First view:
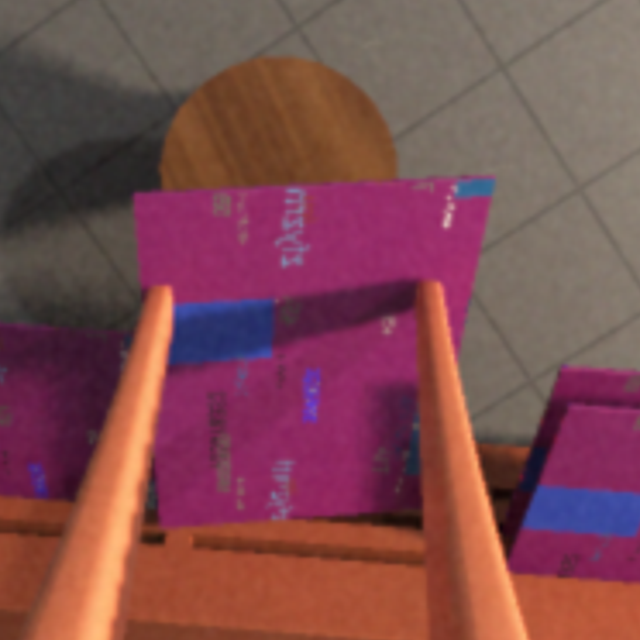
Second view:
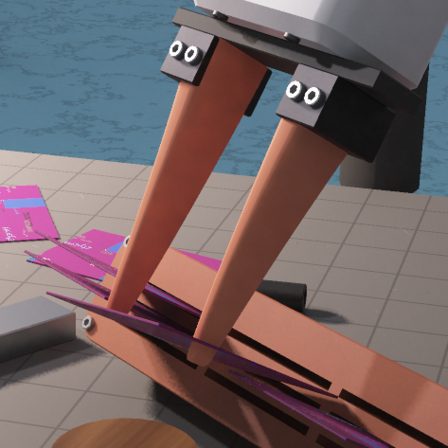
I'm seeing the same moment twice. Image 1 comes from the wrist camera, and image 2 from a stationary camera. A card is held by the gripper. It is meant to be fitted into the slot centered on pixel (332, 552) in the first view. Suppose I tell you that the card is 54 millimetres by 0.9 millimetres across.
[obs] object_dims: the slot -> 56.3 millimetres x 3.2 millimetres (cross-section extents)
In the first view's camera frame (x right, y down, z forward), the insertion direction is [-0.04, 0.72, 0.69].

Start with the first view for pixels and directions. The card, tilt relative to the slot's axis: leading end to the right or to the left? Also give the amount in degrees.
2° right
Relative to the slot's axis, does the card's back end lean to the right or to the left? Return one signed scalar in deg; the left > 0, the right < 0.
2
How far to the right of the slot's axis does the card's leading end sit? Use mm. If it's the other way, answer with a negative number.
-8.5
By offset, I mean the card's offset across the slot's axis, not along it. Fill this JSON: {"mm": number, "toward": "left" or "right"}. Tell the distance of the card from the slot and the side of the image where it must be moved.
{"mm": 8.5, "toward": "right"}
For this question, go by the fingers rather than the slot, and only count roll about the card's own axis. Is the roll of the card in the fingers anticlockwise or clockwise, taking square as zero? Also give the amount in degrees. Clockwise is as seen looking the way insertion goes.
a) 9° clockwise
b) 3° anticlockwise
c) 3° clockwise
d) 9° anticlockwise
d
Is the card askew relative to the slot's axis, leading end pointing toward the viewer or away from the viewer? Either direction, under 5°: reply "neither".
neither
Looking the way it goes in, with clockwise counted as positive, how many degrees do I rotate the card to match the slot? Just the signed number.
+9
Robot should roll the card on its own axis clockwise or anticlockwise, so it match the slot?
clockwise
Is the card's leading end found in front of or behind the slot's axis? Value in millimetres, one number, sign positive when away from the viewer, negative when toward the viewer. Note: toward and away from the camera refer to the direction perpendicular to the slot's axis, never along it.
5.4
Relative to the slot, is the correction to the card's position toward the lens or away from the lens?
Toward the lens
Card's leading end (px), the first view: (294, 517)
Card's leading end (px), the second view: (279, 380)
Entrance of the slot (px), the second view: (276, 357)
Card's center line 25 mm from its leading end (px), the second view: (231, 360)
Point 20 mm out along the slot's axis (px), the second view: (238, 339)
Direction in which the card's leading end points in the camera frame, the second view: [0.64, 0.33, 0.69]
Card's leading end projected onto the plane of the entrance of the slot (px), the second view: (282, 381)
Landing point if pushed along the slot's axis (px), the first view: (293, 521)
